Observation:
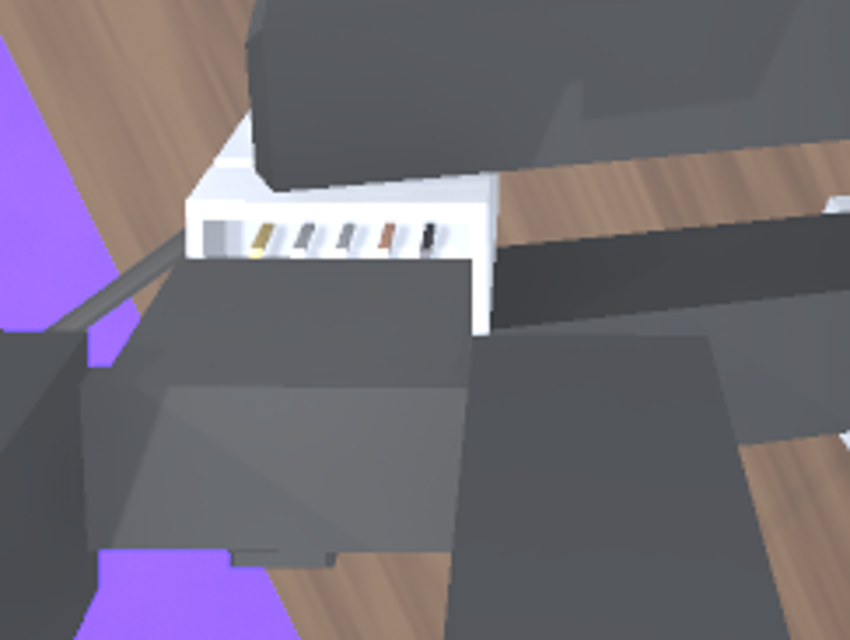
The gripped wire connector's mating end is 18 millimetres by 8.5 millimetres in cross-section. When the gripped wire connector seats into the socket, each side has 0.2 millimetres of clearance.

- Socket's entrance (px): (337, 282)
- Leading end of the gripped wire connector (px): (327, 320)
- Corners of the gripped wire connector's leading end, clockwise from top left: (181, 254), (471, 257), (471, 384), (185, 382)
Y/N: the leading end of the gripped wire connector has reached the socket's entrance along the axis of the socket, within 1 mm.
No
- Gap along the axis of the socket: 9 mm
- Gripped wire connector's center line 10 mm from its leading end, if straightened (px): (299, 406)
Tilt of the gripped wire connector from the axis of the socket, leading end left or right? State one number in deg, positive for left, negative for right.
0
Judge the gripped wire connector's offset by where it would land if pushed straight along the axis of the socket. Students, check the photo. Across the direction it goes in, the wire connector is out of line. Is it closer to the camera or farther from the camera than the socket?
Closer
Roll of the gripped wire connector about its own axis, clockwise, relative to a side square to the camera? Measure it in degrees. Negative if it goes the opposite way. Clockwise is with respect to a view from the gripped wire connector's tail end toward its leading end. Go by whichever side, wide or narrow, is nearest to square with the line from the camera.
-18
